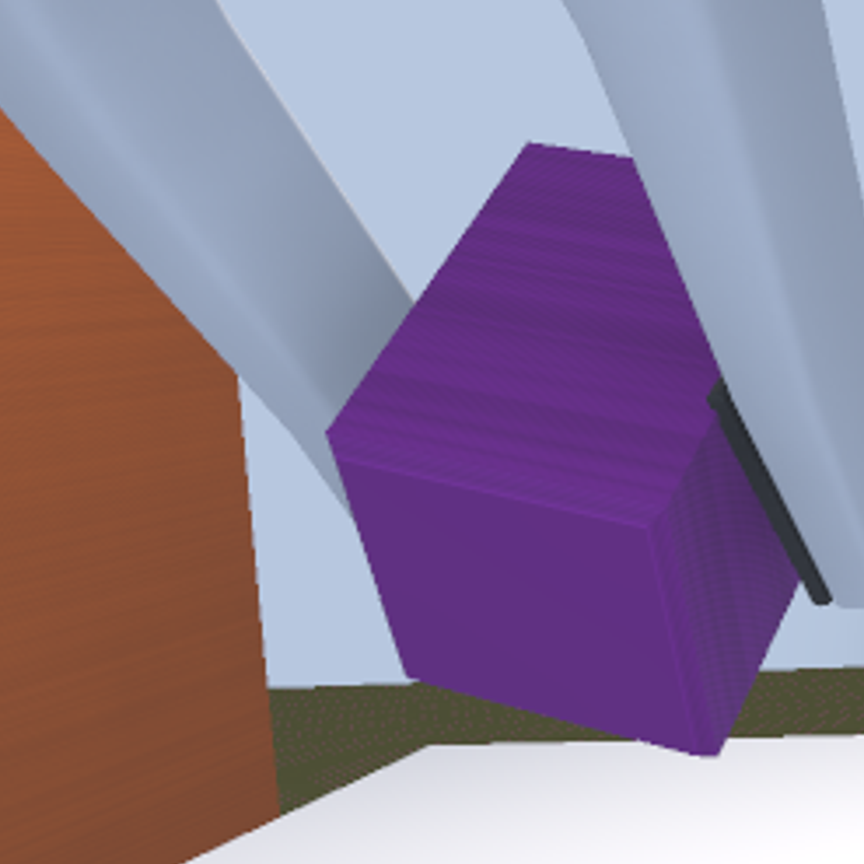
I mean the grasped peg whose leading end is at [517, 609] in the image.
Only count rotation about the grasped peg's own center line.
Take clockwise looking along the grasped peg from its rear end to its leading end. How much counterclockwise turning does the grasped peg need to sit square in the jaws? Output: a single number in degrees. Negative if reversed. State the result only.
-19
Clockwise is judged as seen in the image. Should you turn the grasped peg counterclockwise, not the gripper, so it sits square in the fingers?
Yes
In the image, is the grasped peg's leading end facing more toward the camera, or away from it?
Toward
